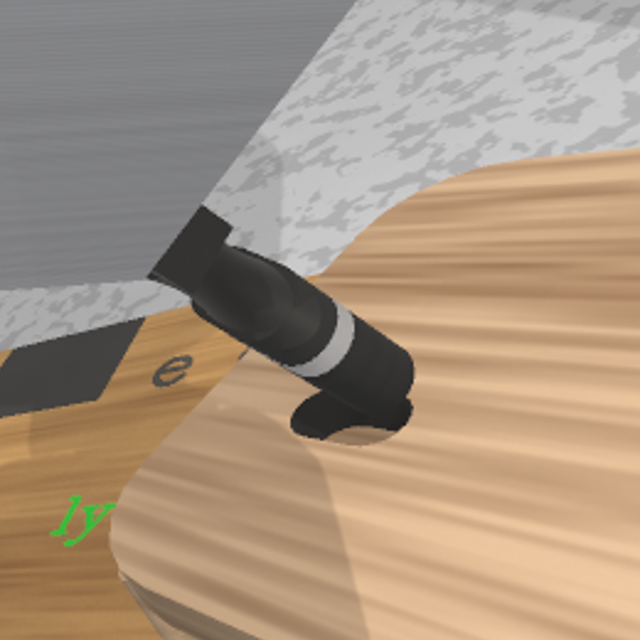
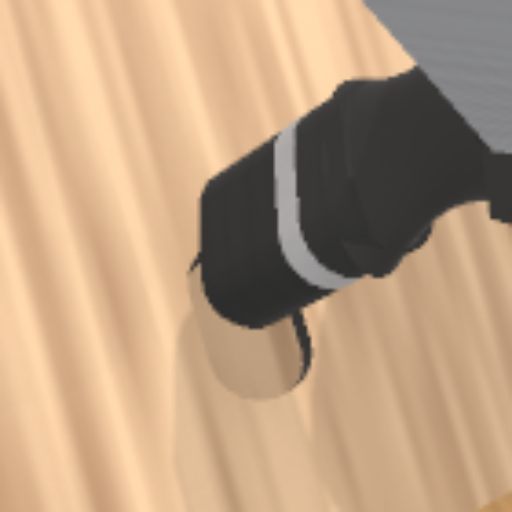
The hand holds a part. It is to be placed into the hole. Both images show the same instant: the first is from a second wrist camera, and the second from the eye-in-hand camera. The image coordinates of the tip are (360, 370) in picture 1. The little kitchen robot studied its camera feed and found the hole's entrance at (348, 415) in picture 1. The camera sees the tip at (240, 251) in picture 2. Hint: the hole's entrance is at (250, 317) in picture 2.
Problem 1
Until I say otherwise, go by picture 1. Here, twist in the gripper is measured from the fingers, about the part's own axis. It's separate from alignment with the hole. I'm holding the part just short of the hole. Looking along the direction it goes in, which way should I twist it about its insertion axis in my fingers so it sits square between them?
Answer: Clockwise
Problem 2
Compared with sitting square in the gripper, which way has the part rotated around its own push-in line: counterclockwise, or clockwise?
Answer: It has rotated counterclockwise, by 30 degrees.
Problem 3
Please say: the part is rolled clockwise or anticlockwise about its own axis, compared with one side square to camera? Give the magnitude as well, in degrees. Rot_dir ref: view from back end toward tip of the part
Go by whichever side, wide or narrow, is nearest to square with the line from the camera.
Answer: Anticlockwise, 5 degrees
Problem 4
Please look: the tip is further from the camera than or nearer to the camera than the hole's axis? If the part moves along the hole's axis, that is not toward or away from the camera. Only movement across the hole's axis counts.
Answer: Nearer
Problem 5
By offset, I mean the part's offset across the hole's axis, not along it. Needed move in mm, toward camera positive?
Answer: -3.7 mm
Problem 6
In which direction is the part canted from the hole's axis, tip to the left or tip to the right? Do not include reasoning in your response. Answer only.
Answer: Right
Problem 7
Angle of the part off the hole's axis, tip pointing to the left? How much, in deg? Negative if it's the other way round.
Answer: -20
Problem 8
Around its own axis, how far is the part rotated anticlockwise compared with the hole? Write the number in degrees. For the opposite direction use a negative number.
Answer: -16
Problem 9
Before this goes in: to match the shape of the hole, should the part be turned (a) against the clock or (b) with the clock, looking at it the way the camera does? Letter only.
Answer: a
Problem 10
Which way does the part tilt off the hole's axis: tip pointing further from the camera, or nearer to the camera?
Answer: Further
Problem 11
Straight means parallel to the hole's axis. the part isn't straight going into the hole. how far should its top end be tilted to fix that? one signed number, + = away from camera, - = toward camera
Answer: +20°
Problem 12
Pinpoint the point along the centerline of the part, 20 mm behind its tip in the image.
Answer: (255, 301)
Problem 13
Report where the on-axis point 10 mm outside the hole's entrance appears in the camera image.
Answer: (318, 354)
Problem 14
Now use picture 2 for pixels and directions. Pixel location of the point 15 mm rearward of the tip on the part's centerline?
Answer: (335, 195)
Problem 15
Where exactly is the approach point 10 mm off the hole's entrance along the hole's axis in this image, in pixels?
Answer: (261, 298)
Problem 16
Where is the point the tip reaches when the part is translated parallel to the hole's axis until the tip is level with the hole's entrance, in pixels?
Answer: (233, 269)
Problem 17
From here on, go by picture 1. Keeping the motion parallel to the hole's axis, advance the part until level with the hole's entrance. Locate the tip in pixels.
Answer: (384, 418)
